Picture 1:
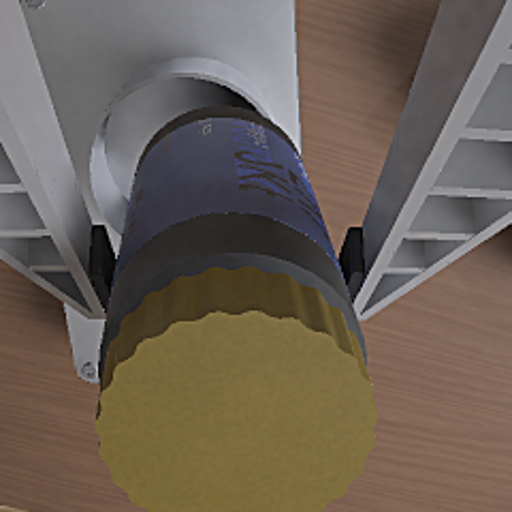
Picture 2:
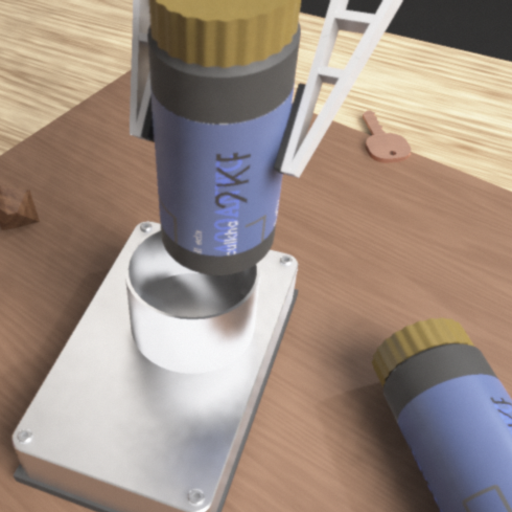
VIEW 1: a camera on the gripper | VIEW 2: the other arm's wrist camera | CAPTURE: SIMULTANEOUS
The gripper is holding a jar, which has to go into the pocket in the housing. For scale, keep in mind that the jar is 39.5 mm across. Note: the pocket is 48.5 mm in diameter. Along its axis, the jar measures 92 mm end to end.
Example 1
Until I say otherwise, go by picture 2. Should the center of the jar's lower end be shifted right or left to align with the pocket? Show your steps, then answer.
Leading end at (217, 235), pocket at (192, 267)
Gap along the axis ≈ 18.7 mm
Pushed straight in, it lands at (215, 271)
Its miss has a component of 23.6 px right
Scale that way ≈ 2.68 px/mm
Offset = 23.6 / 2.68 = 8.8 mm
So: left
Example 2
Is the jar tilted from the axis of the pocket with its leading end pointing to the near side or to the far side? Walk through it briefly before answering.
Leading end at (217, 235)
50 mm back along its center line: (220, 119)
If it were straight, that would be at (222, 111)
The difference has a component of 7.6 px to the near side
At about 1.98 px/mm, that's 7.6 / 1.98 = 3.8 mm
Its tail end leans asin(3.8 / 50) = 4° that way, so its leading end points to the far side
So: far side
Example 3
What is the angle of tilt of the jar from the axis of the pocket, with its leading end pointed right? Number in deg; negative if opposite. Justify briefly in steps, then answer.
Leading end at (217, 235)
50 mm back along its center line: (220, 119)
If it were straight, that would be at (222, 111)
The difference has a component of 1.7 px left
At about 3.42 px/mm, that's 1.7 / 3.42 = 0.5 mm
Its tail end leans asin(0.5 / 50) = 1° that way, so its leading end points right
So: 1
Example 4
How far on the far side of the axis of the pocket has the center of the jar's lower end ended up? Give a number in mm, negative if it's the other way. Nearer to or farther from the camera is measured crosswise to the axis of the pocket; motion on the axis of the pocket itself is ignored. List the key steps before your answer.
Picture 2: leading end at (217, 235), pocket at (192, 267)
Picture 1: leading end at (220, 185), pocket at (184, 171)
Let g be the gap along the axis, d the offset away from picture 2's camera, and s the offset to the right in picture 2
s ≈ 8.8 mm
In picture 2 it looks 11.4 mm out along the axis: 0.69 g + 0.72 d - 0.02 s = 11.4
In picture 1 it looks 2.1 mm out along the axis: 0.26 g - 0.83 d - 0.5 s = 2.1
Solving: g = 18.8 mm, d = -1.9 mm
So: -1.9
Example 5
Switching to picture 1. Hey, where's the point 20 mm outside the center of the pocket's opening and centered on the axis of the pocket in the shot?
(181, 194)
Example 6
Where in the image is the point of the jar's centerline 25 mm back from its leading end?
(223, 228)
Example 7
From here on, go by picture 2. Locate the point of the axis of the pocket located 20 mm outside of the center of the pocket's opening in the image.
(192, 228)
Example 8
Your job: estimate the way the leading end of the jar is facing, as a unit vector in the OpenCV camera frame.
[0.08, 0.58, 0.81]
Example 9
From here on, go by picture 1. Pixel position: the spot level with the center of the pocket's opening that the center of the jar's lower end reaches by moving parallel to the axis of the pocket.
(219, 165)
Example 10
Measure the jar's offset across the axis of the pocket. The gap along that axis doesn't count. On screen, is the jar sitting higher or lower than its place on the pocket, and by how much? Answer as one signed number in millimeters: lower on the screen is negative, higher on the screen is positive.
+1.4 mm
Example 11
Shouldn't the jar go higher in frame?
No
